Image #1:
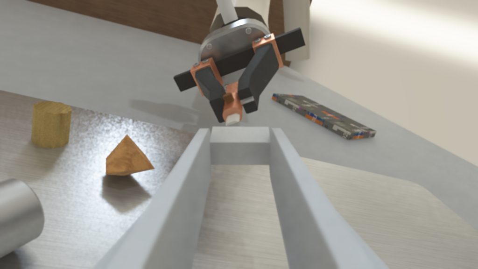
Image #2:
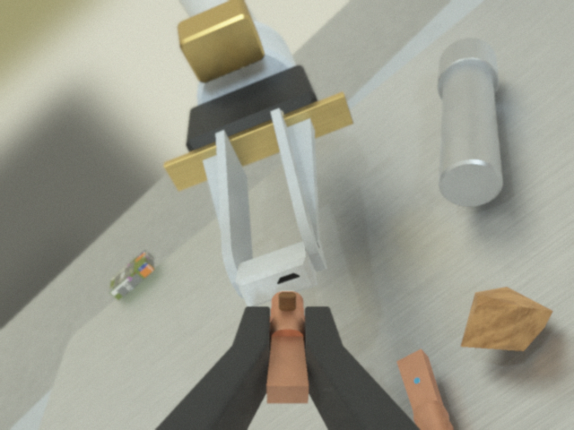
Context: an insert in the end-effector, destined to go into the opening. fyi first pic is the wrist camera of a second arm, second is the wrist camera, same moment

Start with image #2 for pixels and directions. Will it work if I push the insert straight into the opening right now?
Not yet. Turn the insert 21° anticlockwise, as seen from its back end. Then guide it straight in.
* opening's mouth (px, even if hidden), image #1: (230, 133)
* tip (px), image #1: (231, 122)
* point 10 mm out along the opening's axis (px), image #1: (231, 123)
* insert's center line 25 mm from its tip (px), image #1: (233, 102)
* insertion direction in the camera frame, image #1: [-0.02, 0.51, -0.86]
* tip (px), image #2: (287, 292)
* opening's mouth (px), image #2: (287, 277)
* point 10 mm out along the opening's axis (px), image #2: (287, 291)
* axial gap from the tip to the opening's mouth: 10.5 mm
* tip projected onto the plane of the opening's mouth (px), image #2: (287, 277)
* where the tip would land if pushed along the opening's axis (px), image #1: (231, 133)
